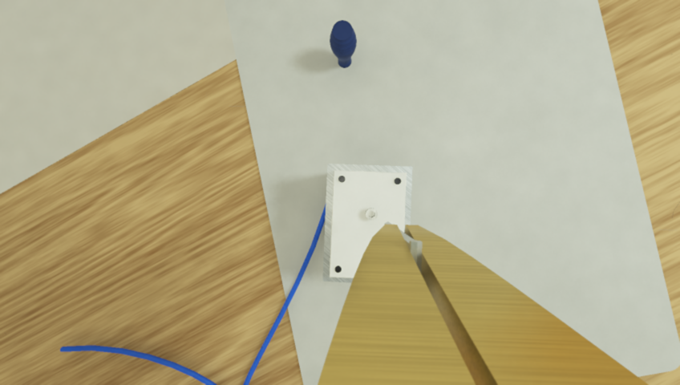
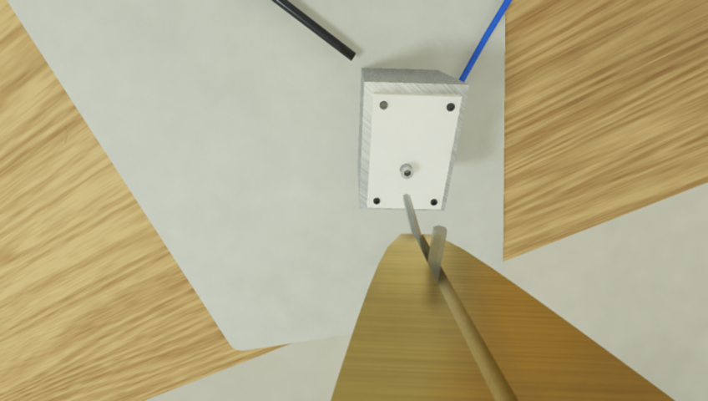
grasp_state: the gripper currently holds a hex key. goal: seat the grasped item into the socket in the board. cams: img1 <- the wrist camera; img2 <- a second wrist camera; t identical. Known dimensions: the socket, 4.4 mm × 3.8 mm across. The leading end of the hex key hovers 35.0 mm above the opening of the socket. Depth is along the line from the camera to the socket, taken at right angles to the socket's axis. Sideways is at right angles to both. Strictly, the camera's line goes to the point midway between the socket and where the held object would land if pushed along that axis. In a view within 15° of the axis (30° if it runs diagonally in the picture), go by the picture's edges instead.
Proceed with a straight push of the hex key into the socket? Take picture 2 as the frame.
Not yet. Move the hex key 5 mm right and 5 mm away from the camera. Then guide it straight in.

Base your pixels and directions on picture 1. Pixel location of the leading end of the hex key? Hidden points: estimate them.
[387, 225]

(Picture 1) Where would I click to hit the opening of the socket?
[371, 214]

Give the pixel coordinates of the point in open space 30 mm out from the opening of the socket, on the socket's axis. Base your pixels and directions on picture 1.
[374, 217]

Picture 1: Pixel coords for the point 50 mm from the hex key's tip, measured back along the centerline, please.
[409, 242]

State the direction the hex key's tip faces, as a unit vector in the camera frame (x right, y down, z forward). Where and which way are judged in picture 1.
[0.02, 0.00, 1.00]

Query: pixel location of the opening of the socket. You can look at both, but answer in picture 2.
[407, 173]

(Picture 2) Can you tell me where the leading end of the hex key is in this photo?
[406, 196]

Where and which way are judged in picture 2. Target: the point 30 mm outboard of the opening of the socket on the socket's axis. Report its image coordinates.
[416, 198]

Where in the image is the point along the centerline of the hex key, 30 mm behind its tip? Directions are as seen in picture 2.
[415, 232]

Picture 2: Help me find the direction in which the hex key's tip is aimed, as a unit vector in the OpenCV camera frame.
[0.03, -0.47, 0.88]

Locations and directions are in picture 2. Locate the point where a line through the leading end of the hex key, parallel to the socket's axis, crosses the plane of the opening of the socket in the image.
[396, 167]

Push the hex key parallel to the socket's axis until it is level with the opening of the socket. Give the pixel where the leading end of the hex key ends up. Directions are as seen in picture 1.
[381, 219]

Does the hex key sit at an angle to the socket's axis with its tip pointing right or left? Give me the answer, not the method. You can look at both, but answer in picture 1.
Left

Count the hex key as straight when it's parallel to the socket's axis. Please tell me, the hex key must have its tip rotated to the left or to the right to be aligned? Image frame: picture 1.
To the right.
